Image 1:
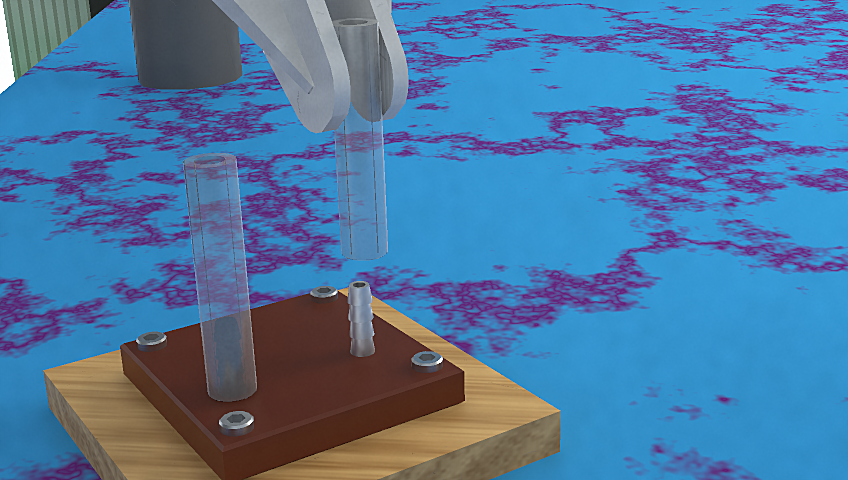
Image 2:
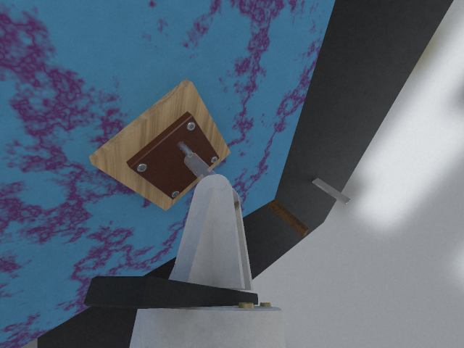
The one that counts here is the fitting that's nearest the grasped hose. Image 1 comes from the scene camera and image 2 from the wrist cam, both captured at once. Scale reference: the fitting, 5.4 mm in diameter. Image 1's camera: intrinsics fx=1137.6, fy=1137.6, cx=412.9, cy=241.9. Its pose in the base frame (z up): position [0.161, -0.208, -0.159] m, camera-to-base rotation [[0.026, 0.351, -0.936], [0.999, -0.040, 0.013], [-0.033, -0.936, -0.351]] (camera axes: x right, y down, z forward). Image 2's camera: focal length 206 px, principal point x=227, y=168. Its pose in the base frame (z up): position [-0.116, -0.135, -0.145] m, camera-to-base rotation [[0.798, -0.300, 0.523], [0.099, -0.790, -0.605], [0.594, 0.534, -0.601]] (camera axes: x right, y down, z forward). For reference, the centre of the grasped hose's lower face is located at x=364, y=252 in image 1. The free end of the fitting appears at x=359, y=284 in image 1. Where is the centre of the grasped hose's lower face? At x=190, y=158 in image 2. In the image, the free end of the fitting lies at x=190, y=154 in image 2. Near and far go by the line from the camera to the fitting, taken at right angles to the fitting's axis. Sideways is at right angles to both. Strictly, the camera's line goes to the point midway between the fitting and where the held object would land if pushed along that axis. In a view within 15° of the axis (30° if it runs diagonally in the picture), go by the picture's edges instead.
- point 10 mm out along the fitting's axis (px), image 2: x=198, y=162
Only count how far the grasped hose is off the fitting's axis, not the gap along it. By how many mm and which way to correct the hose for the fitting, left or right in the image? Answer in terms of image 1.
1.5 mm left
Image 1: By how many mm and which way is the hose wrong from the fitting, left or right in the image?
1.5 mm right
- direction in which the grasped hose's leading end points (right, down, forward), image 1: [0.03, 0.94, 0.35]
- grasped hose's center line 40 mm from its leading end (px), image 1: x=355, y=64
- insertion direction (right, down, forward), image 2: [-0.59, -0.53, 0.60]
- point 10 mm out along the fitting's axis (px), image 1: x=356, y=240
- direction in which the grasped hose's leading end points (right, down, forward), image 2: [-0.59, -0.53, 0.60]
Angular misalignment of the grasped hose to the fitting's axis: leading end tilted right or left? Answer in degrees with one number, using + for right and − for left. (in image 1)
0
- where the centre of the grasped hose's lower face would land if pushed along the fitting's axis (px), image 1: x=366, y=278
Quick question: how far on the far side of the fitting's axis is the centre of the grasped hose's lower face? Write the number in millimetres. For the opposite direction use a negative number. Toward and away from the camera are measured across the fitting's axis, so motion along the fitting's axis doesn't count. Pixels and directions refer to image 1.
3.3
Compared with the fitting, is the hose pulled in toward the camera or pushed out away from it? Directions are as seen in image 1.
Pushed out
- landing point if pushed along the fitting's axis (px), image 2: x=186, y=154
